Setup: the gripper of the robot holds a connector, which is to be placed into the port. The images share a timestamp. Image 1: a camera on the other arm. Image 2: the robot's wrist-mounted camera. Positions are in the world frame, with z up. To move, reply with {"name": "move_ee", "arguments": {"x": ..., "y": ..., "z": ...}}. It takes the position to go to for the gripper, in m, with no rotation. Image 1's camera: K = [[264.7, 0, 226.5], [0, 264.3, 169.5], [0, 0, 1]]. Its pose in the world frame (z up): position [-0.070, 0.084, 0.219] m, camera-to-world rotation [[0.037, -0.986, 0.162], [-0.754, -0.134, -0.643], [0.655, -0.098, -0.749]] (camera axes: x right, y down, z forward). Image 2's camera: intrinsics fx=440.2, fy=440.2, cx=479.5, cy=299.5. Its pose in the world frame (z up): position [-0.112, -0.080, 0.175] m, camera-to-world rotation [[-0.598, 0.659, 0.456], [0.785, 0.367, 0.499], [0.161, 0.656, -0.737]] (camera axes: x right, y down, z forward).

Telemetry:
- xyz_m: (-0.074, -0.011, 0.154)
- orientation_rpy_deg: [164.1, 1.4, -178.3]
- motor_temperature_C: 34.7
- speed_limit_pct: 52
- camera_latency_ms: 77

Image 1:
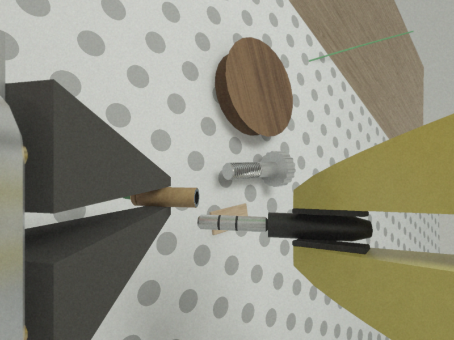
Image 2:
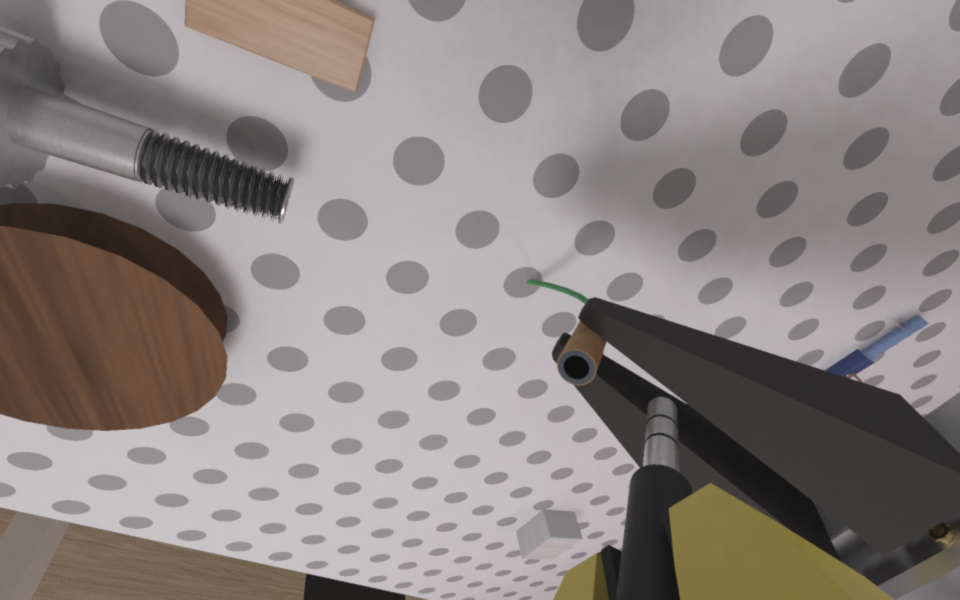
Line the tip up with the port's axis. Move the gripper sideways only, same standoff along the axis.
{"name": "move_ee", "arguments": {"x": -0.063, "y": -0.025, "z": 0.142}}
